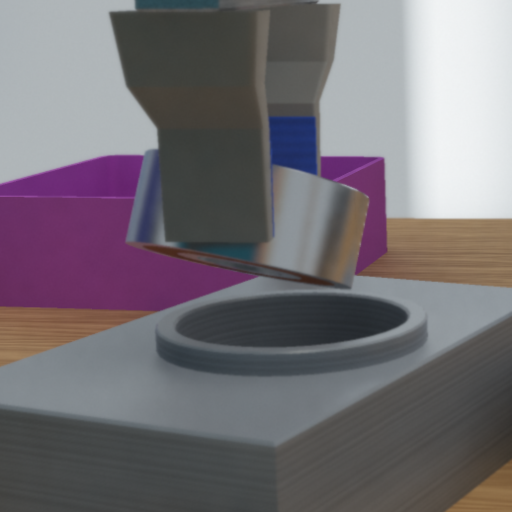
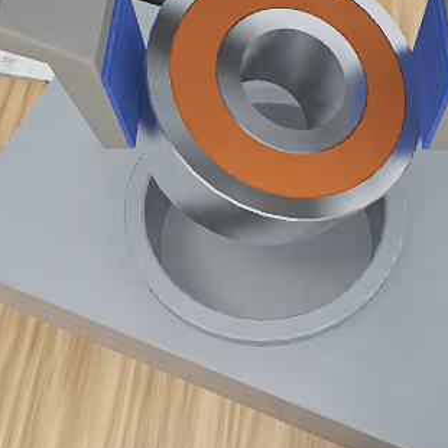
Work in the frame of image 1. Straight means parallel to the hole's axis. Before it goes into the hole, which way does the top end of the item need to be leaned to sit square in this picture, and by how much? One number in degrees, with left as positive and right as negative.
14°
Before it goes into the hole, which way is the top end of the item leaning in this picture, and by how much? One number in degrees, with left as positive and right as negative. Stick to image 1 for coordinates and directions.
-14°
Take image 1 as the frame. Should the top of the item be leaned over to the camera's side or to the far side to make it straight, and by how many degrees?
To the camera's side, 15 degrees.
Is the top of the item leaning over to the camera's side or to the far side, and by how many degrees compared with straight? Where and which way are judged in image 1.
To the far side, 15 degrees.
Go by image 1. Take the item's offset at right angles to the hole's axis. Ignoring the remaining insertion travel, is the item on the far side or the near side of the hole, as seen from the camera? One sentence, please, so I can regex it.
It is on the far side.
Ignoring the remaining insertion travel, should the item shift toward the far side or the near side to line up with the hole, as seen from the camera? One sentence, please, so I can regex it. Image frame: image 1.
It should shift toward the near side.
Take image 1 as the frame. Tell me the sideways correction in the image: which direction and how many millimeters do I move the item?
Right, 10.2 mm
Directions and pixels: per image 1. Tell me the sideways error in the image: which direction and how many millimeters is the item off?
Left, 10.2 mm
